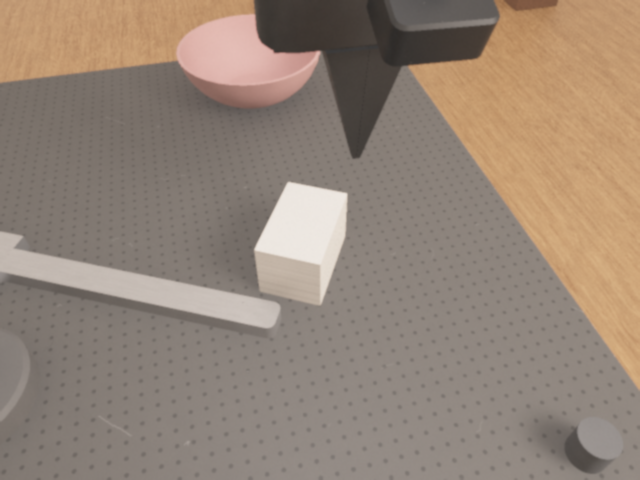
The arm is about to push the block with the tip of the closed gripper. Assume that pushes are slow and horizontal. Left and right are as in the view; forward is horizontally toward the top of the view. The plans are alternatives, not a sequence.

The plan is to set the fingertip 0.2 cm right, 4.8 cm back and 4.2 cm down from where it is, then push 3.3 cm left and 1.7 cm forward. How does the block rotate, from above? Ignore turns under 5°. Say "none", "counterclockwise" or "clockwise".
none

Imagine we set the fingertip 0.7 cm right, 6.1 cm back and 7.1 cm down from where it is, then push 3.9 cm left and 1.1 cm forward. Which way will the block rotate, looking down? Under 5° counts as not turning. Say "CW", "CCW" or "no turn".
CW

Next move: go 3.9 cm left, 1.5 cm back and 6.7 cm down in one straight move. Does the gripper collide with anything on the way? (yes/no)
yes

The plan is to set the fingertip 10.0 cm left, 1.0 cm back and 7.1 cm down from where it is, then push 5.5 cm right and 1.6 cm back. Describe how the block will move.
It slides along with almost no turn.

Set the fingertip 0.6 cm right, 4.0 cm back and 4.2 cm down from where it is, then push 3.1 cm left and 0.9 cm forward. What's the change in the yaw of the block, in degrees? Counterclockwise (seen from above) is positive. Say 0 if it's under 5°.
0

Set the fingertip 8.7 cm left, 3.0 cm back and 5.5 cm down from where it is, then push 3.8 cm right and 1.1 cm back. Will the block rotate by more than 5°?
Yes

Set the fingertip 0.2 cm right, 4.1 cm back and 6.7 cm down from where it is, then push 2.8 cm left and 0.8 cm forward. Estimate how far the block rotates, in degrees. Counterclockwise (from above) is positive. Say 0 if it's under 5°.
0

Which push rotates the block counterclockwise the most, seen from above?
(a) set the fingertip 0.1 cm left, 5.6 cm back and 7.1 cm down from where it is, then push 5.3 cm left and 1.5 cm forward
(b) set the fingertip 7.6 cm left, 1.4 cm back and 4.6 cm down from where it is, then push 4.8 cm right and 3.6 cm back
(b)

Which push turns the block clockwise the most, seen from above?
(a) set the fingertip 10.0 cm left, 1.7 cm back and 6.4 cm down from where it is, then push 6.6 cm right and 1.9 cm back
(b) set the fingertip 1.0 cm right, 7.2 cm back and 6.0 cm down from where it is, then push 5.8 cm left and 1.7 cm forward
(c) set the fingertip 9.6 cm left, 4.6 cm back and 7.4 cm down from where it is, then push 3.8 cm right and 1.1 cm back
(b)
